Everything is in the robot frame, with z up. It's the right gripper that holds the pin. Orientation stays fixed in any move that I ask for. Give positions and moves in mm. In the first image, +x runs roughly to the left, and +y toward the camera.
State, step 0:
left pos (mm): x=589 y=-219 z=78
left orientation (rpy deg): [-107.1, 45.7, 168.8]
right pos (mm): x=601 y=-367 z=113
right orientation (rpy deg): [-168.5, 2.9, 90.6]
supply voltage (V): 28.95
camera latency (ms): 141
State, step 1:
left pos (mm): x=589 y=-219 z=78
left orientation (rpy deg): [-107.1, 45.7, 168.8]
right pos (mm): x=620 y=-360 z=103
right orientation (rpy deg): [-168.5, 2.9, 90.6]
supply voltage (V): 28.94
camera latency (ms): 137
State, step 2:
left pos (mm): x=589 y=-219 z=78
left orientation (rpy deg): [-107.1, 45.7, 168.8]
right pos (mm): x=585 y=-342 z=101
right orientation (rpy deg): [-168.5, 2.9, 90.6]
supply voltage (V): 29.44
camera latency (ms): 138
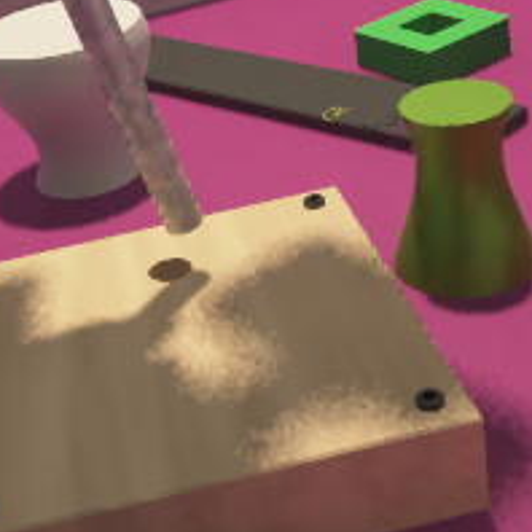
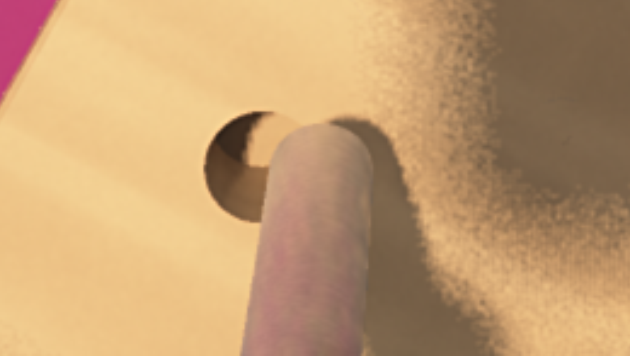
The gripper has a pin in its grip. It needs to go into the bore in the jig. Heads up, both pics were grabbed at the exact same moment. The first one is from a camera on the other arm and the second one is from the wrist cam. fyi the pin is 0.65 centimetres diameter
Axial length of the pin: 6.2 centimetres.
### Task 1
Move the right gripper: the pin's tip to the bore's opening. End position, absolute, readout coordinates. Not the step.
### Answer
x=589 y=-344 z=92

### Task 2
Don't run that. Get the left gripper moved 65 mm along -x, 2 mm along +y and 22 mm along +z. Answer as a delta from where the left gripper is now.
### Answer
x=-65 y=2 z=22

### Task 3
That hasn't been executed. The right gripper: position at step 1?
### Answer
x=620 y=-360 z=103
